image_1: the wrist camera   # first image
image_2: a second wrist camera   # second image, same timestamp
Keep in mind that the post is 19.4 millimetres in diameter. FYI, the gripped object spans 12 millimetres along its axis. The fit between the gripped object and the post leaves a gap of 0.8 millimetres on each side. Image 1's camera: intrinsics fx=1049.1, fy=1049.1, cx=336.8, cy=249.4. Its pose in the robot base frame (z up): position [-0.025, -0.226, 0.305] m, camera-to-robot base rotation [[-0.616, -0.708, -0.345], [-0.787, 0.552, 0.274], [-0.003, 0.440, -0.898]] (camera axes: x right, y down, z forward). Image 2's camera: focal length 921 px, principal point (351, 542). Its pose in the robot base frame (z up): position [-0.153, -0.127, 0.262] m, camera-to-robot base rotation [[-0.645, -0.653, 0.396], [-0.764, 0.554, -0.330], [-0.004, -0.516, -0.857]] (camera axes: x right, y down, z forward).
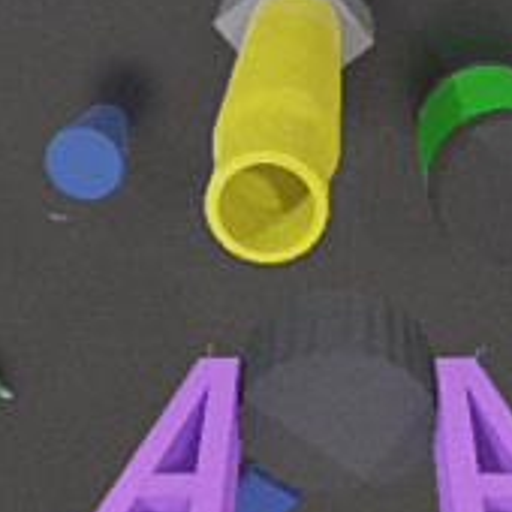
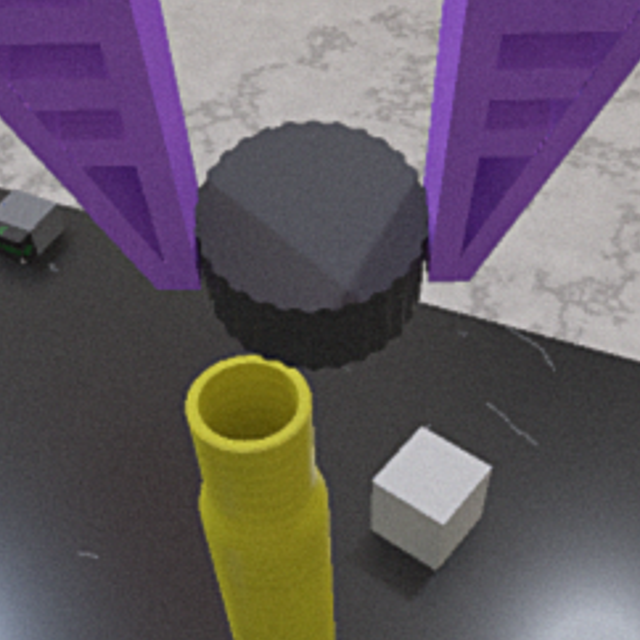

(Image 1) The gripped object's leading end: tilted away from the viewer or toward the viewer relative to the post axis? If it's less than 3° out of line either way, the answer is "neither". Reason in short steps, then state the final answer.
If it were straight, the gripped object would be seen about 32° from end-on
It's seen about 43° from end-on
Its rear end leans 43 - 32 = 11° away from the viewer, so its leading end points toward the viewer
So: toward

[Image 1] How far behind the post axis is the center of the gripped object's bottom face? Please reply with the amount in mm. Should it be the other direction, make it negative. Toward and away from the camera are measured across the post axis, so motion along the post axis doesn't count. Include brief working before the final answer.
Image 1: leading end at (337, 363), post at (266, 209)
Image 2: leading end at (315, 277), post at (248, 401)
Let g be the gap along the axis, d the offset away from image 1's camera, and s the offset to the right in image 1
s ≈ 12.1 mm
In image 1 it looks 19.2 mm out along the axis: 0.41 g + 0.91 d - 0.08 s = 19.2
In image 2 it looks 13.4 mm out along the axis: 0.65 g - 0.74 d - 0.17 s = 13.4
Solving: g = 32.4 mm, d = 7.6 mm
So: 7.6
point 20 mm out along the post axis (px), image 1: (257, 265)
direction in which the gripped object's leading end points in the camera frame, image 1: [0.00, -0.60, 0.80]
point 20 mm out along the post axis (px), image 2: (233, 306)
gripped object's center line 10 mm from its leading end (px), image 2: (312, 221)
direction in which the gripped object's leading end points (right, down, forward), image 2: [-0.01, 0.35, 0.94]
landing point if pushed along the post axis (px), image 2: (323, 442)
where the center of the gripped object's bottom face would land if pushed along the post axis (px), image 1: (338, 256)

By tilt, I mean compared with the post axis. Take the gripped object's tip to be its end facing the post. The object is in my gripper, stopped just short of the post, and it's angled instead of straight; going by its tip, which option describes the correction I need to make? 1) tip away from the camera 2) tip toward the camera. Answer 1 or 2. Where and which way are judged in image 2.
2

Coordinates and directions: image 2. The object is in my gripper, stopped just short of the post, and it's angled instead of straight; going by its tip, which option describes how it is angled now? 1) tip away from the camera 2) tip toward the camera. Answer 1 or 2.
1
